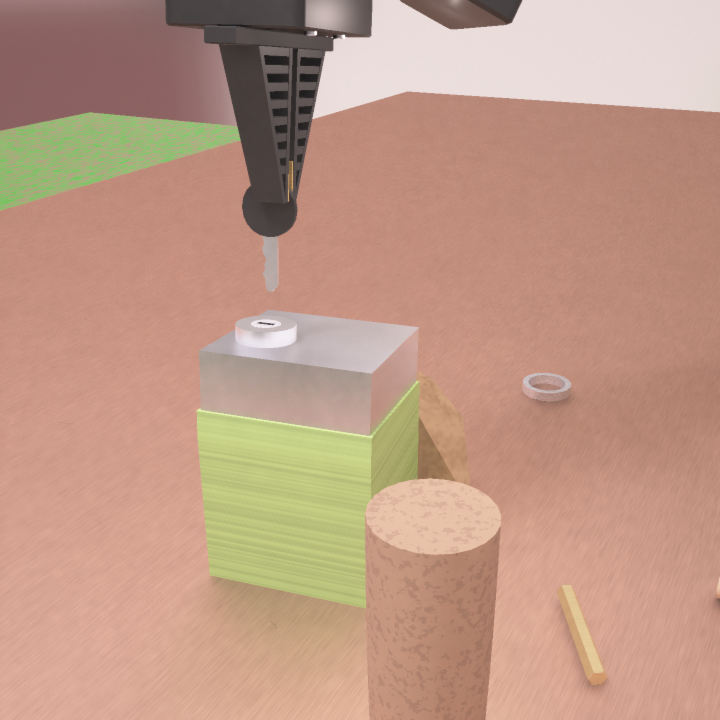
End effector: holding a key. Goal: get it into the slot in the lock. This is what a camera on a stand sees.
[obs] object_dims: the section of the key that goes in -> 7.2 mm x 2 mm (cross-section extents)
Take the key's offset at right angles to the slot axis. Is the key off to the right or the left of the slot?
It's off to the right.
